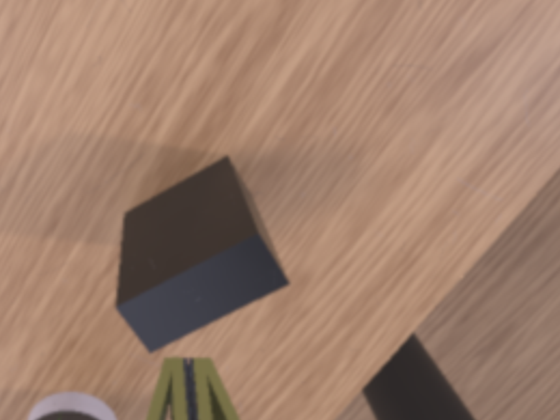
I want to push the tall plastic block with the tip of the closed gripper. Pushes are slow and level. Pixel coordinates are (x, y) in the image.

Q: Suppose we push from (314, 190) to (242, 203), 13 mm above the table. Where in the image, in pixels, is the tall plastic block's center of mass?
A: (193, 242)

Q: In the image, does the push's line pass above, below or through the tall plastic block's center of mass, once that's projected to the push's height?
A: Through it

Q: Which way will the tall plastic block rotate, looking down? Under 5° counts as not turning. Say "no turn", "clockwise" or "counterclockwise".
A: no turn
